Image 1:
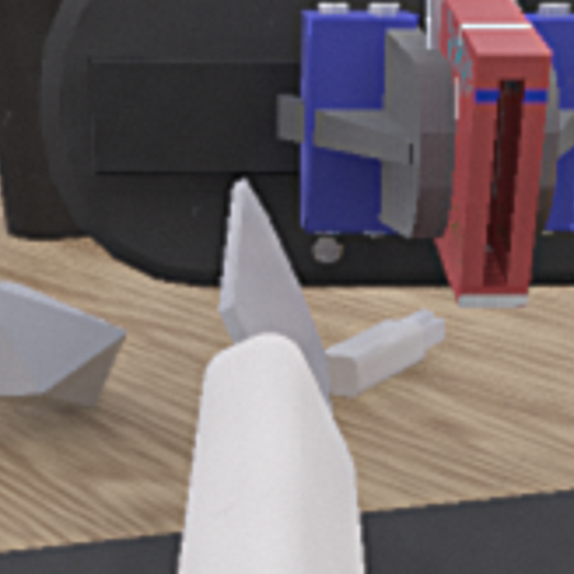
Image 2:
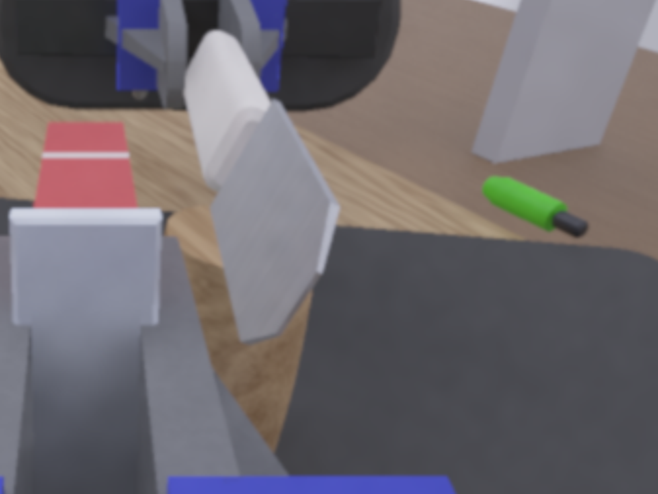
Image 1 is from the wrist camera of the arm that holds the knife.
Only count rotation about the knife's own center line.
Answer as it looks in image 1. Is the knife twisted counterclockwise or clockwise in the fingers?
counterclockwise
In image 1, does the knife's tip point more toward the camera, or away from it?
away
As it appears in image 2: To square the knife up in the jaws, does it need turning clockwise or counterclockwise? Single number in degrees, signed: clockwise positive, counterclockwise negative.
-25
